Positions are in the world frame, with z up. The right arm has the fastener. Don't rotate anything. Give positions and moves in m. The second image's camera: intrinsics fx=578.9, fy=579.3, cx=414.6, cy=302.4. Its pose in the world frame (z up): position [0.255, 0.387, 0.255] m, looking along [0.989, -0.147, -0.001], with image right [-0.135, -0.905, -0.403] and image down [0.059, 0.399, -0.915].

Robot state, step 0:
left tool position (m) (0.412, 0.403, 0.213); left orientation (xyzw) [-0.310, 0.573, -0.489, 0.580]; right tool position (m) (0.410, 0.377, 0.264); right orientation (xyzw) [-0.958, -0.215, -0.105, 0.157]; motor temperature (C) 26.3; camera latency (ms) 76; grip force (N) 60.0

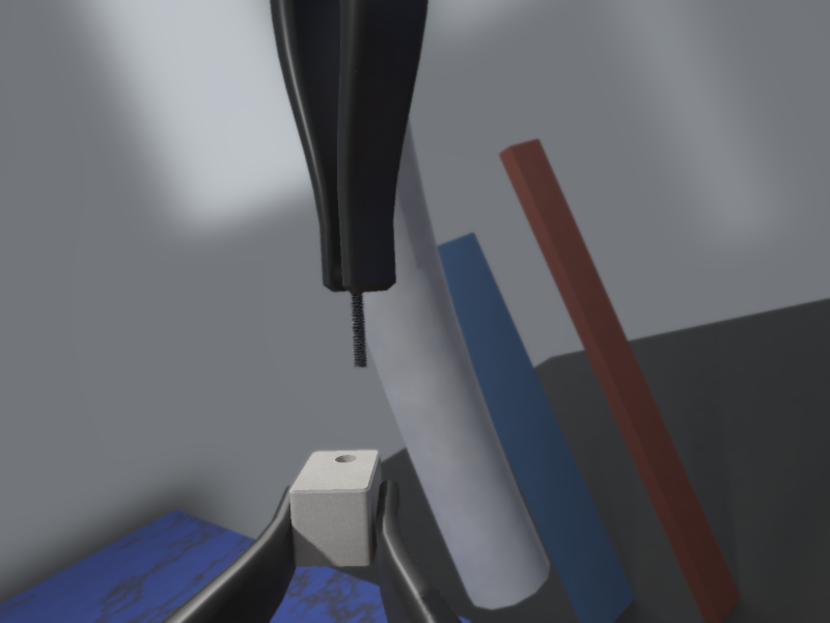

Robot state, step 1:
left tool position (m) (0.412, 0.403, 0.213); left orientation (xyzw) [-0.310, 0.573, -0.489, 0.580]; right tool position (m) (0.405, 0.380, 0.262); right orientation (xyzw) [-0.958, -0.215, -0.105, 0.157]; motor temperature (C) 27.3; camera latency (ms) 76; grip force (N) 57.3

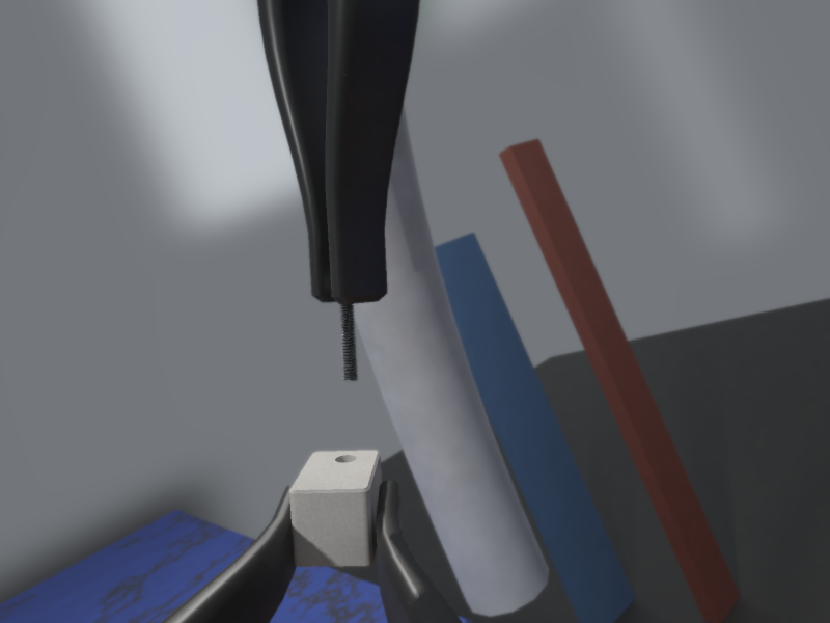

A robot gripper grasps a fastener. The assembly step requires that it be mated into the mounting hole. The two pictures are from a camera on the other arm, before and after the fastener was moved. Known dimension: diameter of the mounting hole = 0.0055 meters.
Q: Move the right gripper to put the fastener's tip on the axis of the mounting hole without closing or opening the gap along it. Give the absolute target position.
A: (0.403, 0.382, 0.263)
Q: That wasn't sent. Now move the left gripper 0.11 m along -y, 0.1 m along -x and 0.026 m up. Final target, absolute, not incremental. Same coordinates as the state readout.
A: (0.312, 0.293, 0.239)
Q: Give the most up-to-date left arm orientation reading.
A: [-0.310, 0.573, -0.489, 0.580]
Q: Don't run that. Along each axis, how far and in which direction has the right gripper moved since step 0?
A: (-0.005, 0.003, -0.002)
